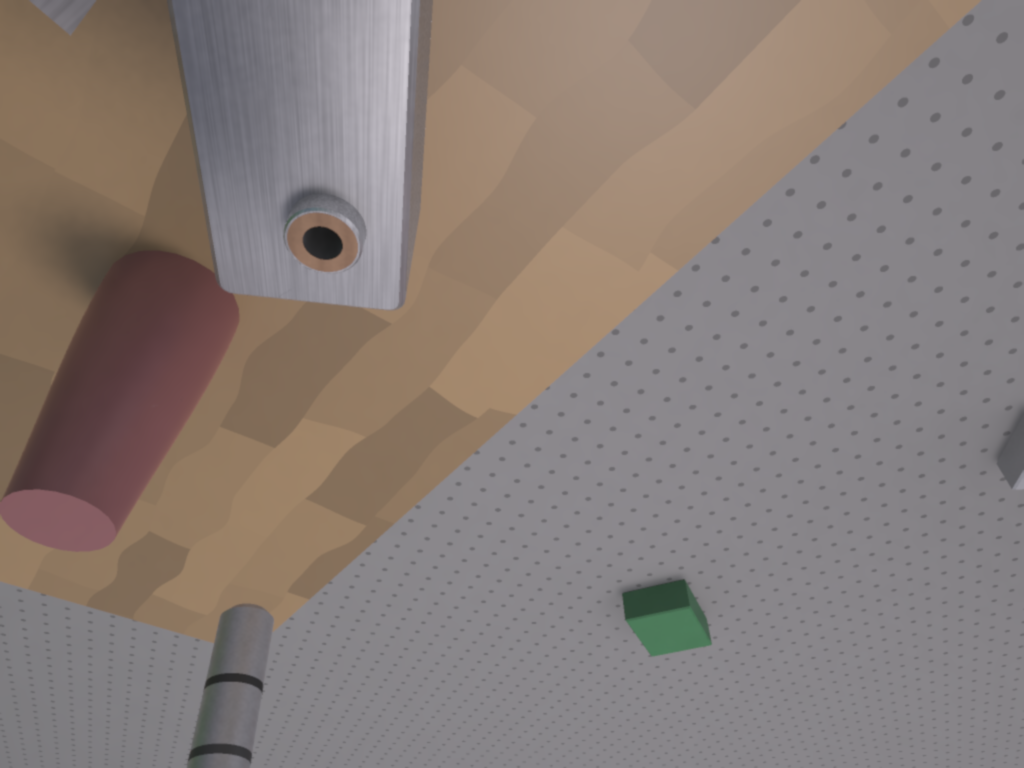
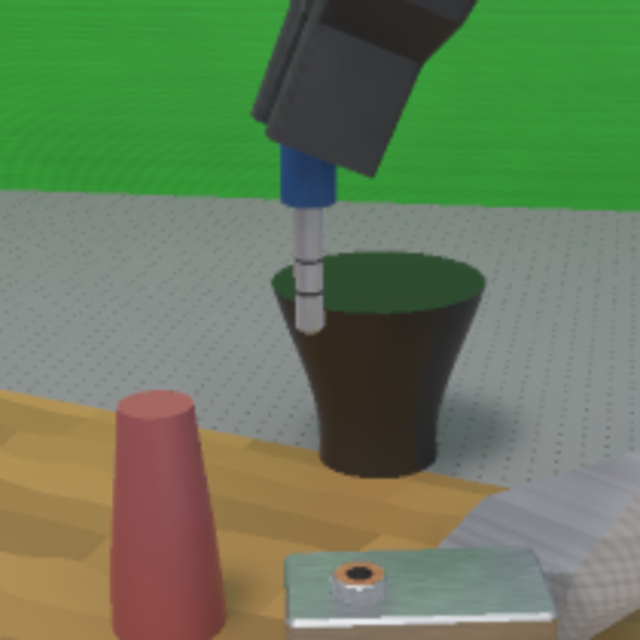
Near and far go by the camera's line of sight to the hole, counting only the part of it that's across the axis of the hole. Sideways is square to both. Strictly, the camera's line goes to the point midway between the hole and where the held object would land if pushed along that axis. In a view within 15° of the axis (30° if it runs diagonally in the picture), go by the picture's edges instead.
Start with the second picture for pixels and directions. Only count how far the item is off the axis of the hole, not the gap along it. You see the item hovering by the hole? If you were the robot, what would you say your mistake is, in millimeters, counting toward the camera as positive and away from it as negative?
+2.5 mm

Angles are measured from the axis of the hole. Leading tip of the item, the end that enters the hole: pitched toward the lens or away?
Away

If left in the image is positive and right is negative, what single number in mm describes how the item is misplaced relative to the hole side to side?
+11.0 mm

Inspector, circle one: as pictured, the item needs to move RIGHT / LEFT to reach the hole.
Right

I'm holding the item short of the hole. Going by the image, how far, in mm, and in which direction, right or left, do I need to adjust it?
11.0 mm, right
